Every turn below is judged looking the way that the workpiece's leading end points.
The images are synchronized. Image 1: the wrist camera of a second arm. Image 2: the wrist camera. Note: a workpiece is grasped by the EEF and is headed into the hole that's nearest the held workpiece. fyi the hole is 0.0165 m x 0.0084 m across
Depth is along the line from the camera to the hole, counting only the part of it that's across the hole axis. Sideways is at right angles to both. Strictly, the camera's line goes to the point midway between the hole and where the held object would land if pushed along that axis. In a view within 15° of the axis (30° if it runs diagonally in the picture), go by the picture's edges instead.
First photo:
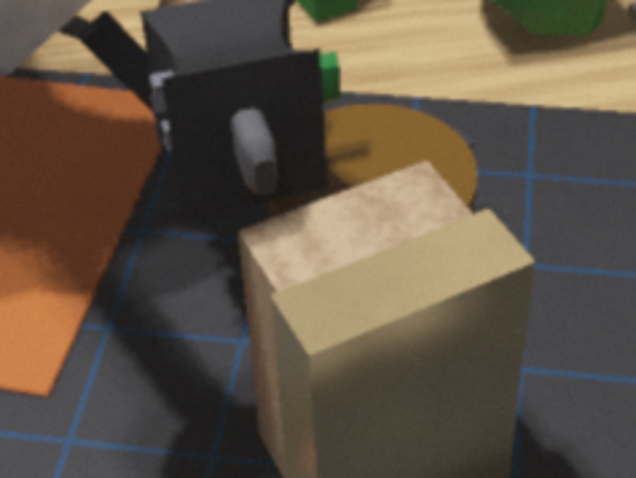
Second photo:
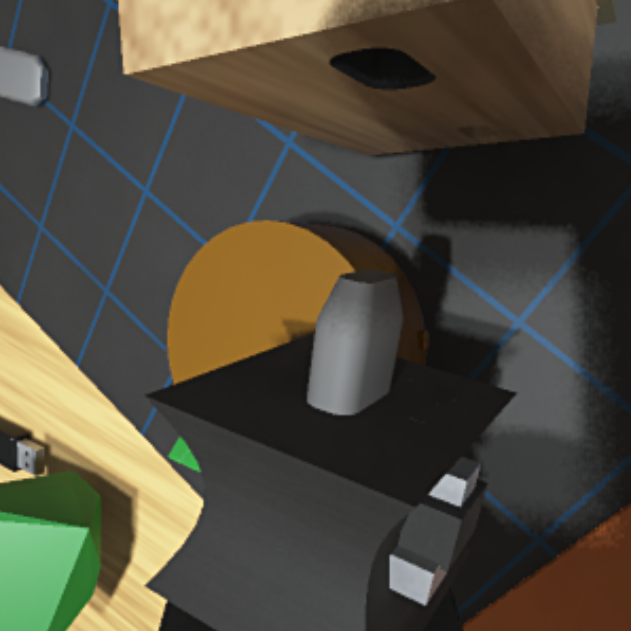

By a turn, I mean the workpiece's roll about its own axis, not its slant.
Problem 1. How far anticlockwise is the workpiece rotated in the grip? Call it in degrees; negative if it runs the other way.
32
